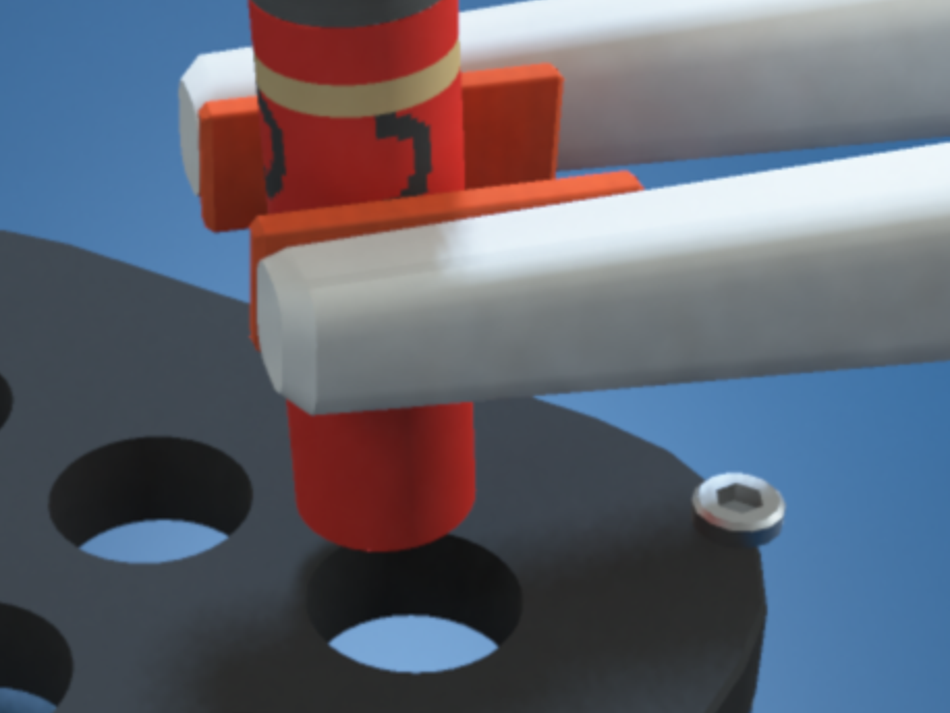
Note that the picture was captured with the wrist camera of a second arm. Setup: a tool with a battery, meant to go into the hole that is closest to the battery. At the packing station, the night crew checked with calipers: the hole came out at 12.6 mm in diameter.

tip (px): (385, 498)
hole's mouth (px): (414, 598)
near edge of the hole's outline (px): (413, 672)
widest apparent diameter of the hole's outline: 217 px
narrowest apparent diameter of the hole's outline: 141 px
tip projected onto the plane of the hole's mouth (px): (385, 547)
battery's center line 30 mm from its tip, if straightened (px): (388, 31)
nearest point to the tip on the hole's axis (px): (414, 548)

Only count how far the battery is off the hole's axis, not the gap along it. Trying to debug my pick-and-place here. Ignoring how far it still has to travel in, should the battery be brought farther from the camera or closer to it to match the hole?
Closer

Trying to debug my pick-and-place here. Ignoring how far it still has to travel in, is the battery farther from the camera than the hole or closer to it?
Farther

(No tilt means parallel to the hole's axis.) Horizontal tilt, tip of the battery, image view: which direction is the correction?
Left

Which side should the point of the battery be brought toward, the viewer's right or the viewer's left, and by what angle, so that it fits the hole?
The viewer's left, 3°

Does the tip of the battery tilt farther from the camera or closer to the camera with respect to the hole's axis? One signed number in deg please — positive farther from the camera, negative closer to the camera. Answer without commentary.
0
